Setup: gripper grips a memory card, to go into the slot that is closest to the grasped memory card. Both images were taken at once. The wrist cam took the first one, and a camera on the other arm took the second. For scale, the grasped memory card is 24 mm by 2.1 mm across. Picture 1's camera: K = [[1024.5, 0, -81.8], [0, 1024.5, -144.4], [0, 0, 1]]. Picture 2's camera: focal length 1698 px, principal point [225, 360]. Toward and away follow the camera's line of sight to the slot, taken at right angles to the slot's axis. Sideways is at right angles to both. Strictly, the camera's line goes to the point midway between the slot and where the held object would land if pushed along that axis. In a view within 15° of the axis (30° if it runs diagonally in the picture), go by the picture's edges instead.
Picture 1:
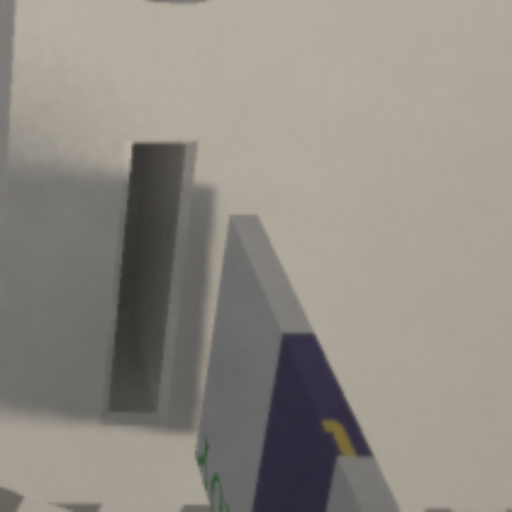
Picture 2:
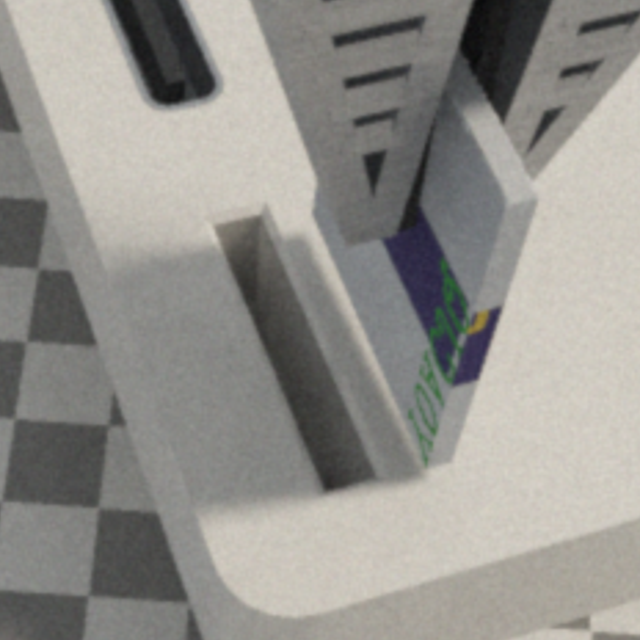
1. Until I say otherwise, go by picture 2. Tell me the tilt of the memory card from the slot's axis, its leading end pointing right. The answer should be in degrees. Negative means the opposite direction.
-1
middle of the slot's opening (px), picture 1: [147, 289]
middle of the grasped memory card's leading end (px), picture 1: [224, 338]
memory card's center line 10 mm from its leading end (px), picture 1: [265, 449]
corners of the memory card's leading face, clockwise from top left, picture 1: [228, 212], [256, 213], [219, 453], [194, 453]
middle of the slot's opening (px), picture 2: [291, 340]
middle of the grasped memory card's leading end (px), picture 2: [378, 334]
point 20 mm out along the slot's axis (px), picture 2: [309, 172]
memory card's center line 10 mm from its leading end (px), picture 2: [395, 258]
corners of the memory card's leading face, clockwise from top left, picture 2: [311, 215], [336, 209], [451, 463], [425, 471]
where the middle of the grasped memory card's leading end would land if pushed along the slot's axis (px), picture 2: [375, 350]
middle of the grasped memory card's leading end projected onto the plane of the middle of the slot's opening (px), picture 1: [216, 319]
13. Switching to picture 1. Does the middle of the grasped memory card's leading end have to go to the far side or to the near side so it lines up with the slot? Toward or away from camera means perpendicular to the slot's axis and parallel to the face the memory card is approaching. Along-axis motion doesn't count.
near side
